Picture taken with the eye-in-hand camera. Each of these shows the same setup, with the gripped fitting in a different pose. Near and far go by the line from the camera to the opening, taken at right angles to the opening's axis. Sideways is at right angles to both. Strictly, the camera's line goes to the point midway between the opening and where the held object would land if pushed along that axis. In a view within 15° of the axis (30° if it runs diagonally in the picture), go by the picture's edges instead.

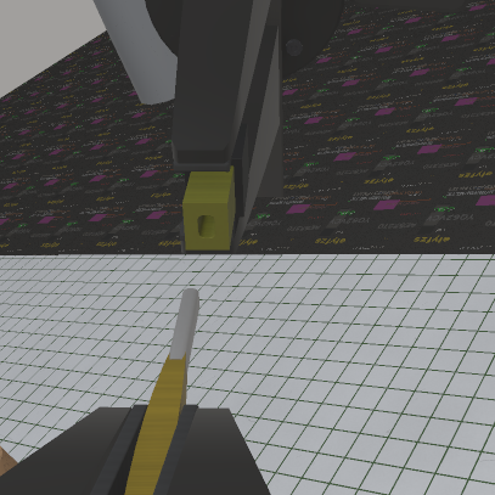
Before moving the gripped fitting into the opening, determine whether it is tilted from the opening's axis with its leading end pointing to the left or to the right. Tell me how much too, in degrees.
0.0°
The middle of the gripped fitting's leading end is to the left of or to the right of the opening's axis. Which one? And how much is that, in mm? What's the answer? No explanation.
0 mm
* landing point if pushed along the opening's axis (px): (206, 226)
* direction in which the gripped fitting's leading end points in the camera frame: [0.02, -0.48, 0.88]
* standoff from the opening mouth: 21 mm

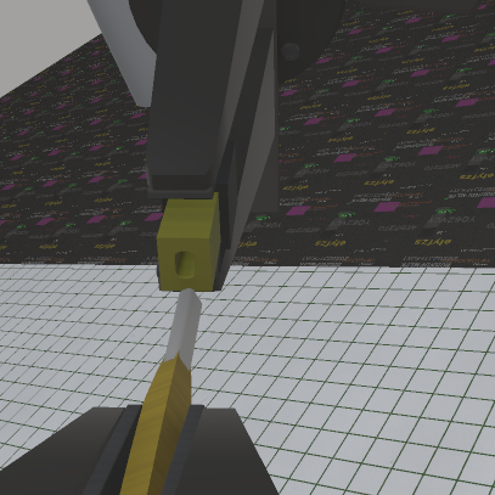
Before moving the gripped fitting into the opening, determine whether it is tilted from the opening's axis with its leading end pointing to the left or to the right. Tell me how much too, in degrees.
0.0°
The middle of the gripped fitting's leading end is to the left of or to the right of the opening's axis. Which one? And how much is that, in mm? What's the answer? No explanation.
right, 2 mm
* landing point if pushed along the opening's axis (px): (191, 295)
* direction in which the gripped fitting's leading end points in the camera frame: [0.02, -0.48, 0.88]
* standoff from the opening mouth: 1 mm

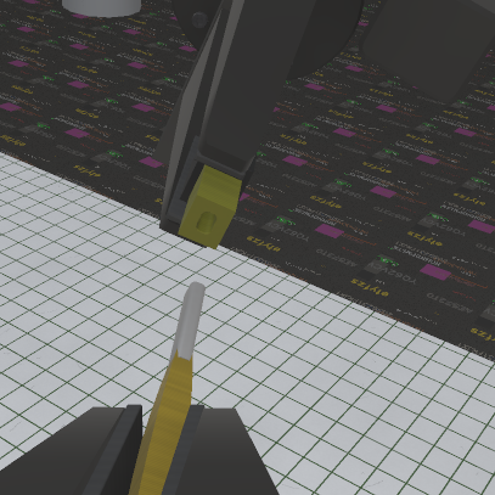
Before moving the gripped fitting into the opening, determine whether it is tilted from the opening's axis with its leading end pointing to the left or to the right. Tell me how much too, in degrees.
left, 1.2°
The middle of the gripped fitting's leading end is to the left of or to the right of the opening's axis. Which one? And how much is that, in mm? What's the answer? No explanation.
right, 1 mm
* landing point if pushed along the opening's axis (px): (218, 196)
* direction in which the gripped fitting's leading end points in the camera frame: [0.03, -0.53, 0.85]
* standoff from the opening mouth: 29 mm

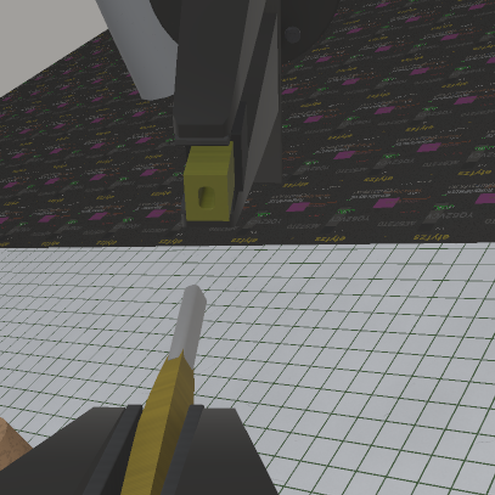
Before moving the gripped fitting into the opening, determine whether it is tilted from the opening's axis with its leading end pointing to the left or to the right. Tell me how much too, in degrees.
right, 0.7°
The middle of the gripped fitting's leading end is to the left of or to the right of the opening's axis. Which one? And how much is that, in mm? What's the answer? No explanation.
right, 1 mm
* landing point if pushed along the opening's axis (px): (213, 205)
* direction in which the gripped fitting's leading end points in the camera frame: [0.04, -0.51, 0.86]
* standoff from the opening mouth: 27 mm

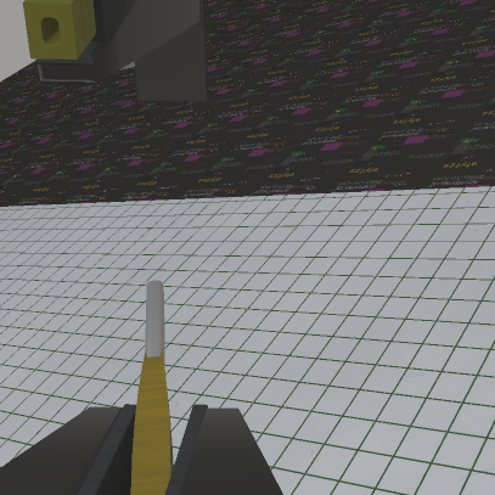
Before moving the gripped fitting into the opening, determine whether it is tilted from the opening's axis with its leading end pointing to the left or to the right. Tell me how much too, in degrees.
left, 9.0°
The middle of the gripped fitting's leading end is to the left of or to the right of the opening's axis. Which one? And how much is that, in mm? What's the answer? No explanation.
right, 30 mm
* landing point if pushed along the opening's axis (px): (180, 199)
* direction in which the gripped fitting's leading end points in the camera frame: [-0.12, -0.54, 0.83]
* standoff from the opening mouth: 28 mm

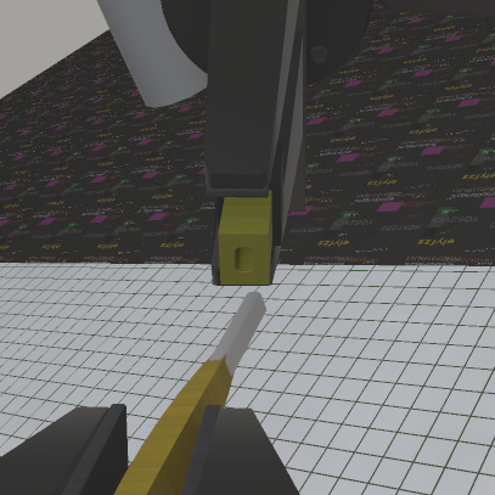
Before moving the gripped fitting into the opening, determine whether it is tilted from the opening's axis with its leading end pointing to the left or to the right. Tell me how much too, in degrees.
right, 14.6°
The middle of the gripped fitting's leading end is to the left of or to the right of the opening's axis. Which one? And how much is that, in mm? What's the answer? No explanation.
right, 2 mm
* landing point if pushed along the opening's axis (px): (259, 273)
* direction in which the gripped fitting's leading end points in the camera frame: [0.27, -0.47, 0.84]
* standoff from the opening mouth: 7 mm

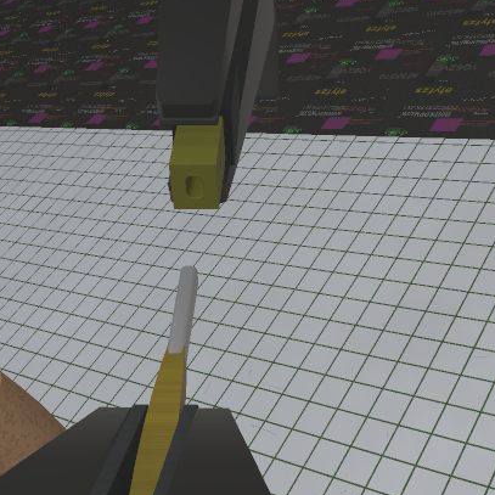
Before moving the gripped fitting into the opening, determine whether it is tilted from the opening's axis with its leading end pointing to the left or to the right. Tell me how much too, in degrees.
right, 0.3°
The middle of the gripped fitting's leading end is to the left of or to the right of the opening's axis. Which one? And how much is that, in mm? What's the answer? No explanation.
right, 1 mm
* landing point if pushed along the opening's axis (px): (203, 186)
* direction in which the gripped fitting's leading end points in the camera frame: [0.02, -0.63, 0.77]
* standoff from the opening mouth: 21 mm
